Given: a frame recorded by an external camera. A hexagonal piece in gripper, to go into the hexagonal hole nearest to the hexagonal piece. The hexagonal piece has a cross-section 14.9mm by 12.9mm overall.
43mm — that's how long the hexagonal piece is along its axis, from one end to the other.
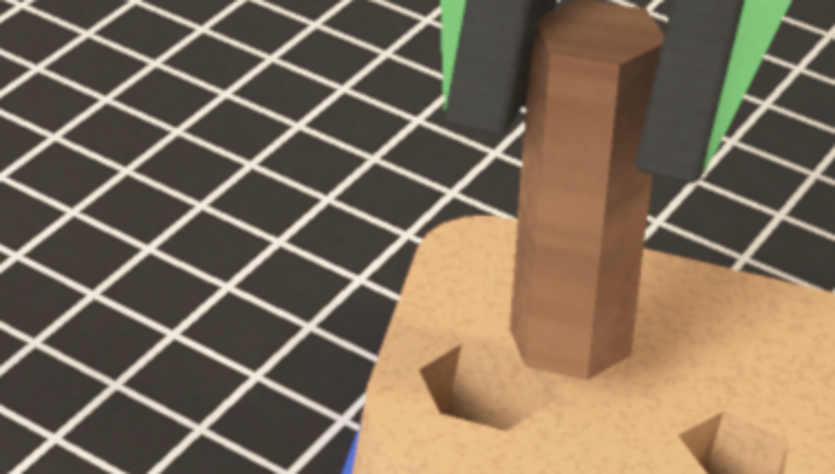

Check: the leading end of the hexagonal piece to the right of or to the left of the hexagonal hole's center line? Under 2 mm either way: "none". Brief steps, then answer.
Bottom at [569, 342], hexagonal hole at [484, 386]
Gap along the axis ≈ 7.8 mm
Pushed straight in, it lands at [557, 390]
Its miss has a component of 72.5 px to the right
Scale that way ≈ 8.31 px/mm
Offset = 72.5 / 8.31 = 8.7 mm
Final answer: right
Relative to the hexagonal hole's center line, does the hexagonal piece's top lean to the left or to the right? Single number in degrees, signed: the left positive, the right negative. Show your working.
Bottom at [569, 342]
30 mm back along its center line: [589, 132]
If it were straight, that would be at [619, 139]
The difference has a component of 31.0 px to the left
At about 9.09 px/mm, that's 31.0 / 9.09 = 3.4 mm
Its top leans asin(3.4 / 30) = 7° that way, so its bottom points to the right
Final answer: 7
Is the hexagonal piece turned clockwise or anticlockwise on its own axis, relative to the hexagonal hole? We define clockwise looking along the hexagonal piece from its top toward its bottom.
clockwise
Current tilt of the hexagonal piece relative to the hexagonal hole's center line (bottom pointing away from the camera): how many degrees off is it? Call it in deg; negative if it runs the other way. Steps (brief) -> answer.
If it were straight, the hexagonal piece would be seen about 52° from end-on
It's seen about 53° from end-on
Its top leans 53 - 52 = 1° further from the camera, so its bottom points nearer to the camera
Final answer: -1
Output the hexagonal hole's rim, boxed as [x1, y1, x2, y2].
[420, 345, 548, 429]
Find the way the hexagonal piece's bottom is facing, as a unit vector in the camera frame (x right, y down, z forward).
[0.07, 0.81, 0.58]
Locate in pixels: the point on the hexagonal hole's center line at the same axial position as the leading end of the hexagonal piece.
[494, 337]
